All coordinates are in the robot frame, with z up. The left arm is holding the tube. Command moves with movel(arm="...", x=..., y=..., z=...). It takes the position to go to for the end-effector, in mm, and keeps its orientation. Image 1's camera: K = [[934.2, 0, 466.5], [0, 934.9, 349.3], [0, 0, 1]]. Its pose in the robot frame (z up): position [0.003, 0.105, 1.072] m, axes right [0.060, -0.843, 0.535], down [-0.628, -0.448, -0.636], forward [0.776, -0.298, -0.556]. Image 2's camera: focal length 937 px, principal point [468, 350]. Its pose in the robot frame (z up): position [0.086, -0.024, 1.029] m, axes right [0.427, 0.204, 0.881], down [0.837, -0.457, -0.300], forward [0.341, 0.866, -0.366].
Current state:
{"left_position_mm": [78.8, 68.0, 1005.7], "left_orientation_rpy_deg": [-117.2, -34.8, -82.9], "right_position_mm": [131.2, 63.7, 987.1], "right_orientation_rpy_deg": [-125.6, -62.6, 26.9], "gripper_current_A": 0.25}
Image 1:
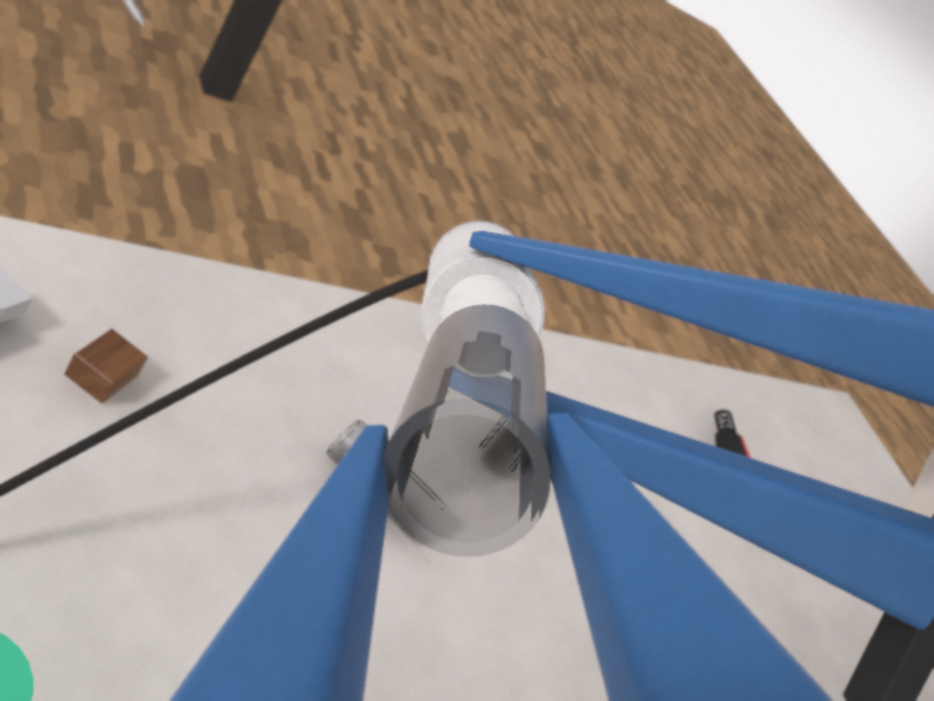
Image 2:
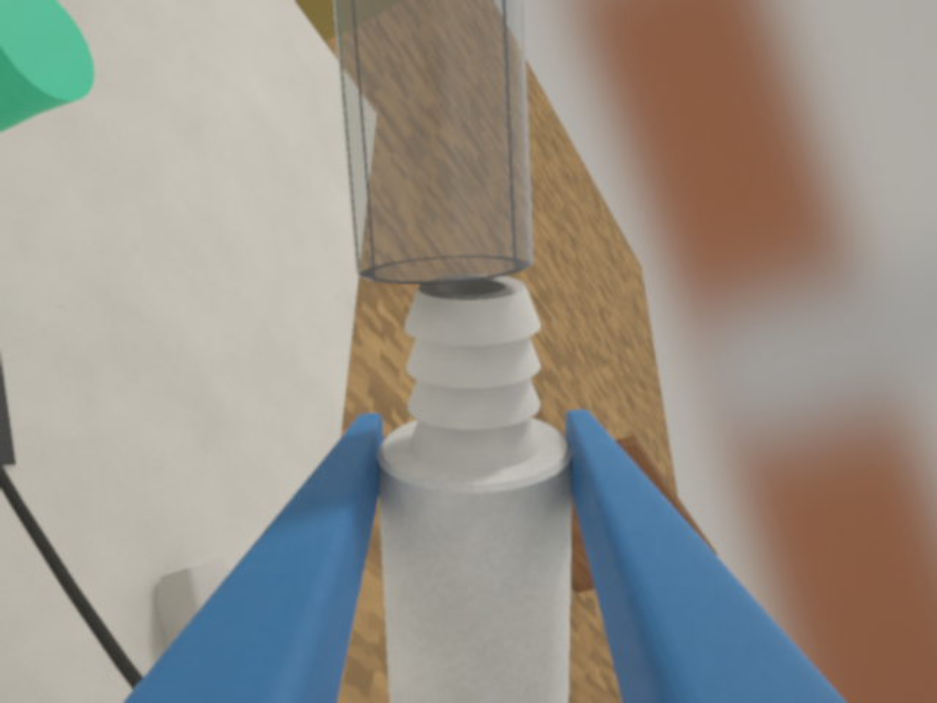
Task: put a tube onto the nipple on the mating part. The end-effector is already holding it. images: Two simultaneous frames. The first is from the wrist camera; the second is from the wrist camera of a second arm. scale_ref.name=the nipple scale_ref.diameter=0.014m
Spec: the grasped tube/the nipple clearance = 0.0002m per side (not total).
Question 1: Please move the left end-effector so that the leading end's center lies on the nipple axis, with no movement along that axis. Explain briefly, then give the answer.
Now at [78.8, 68.0, 1005.7]
Move by [1.1, 1.3, 2.1]
x: 78.8 + 1.1 = 79.9
y: 68.0 + 1.3 = 69.3
z: 1005.7 + 2.1 = 1007.8
Answer: movel(arm="left", x=79.9, y=69.3, z=1007.8)
